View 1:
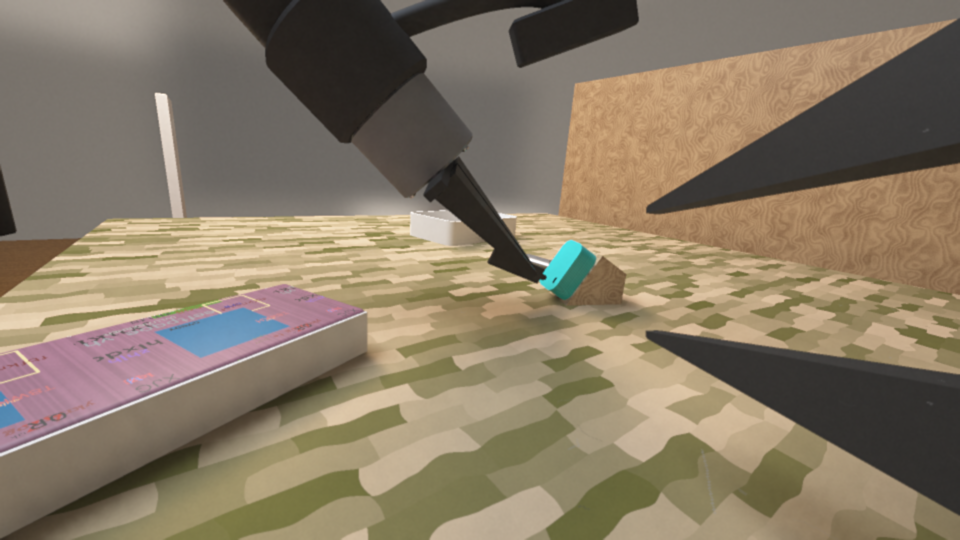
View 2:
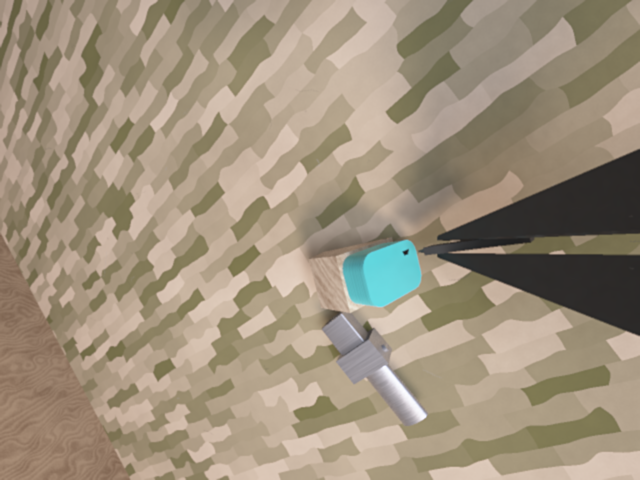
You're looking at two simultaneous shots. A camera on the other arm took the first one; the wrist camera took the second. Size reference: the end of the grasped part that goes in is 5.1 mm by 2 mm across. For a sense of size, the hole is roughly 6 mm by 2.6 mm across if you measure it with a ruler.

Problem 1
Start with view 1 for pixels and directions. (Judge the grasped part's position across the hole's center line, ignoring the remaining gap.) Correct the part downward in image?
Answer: No
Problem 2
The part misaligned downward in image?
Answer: Yes
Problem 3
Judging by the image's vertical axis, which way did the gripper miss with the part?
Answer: Down
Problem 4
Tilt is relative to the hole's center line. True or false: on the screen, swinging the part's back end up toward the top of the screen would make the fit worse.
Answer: False
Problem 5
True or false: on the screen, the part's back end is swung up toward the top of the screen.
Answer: False
